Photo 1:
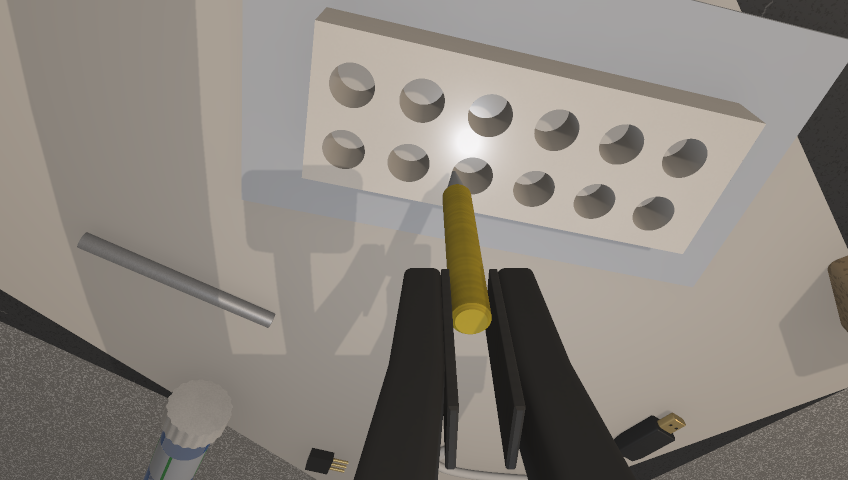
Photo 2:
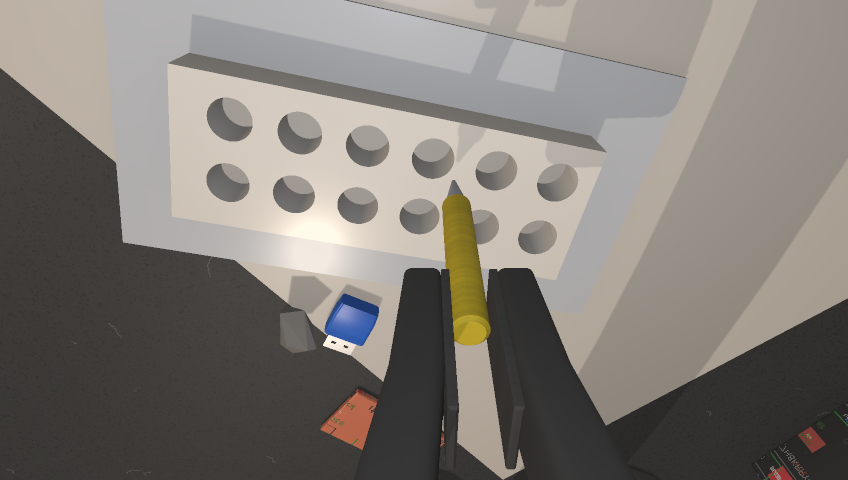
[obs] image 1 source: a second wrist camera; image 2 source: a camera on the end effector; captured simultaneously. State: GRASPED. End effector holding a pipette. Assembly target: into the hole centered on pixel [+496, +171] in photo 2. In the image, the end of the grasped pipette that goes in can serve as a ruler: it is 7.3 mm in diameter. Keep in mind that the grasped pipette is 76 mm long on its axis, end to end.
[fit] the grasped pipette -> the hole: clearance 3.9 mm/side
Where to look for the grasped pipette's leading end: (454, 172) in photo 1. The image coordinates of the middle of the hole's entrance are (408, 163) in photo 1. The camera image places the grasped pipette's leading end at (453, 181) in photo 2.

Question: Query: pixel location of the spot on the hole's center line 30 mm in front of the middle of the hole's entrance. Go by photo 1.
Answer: (403, 208)
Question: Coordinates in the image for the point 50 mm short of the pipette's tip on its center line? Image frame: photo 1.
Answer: (463, 255)
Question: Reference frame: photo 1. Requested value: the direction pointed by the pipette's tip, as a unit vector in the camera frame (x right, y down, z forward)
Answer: [0.00, -0.54, 0.84]
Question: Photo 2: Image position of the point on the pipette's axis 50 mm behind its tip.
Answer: (462, 266)
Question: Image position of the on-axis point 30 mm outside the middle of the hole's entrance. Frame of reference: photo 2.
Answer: (511, 208)
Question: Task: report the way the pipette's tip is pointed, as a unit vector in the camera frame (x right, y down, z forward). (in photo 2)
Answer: [0.00, -0.54, 0.84]
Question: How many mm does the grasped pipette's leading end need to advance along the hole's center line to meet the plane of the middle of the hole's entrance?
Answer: 8 mm
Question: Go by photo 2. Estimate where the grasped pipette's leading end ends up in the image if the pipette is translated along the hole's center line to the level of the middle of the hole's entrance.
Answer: (451, 173)
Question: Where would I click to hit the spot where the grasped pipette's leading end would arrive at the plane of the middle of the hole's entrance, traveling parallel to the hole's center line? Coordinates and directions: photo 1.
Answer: (453, 162)
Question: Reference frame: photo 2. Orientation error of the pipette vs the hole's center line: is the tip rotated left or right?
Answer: Right
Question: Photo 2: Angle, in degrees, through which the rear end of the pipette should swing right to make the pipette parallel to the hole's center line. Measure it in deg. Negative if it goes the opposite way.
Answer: 3
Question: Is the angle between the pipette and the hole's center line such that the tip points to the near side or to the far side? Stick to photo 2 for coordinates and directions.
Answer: Near side
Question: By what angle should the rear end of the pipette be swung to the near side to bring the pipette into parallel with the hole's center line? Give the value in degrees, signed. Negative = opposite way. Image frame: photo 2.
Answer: 2
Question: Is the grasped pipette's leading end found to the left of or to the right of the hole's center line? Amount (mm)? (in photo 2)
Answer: Left, 15 mm
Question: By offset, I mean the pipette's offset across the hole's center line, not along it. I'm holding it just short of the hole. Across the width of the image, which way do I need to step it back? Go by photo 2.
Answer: To the right.
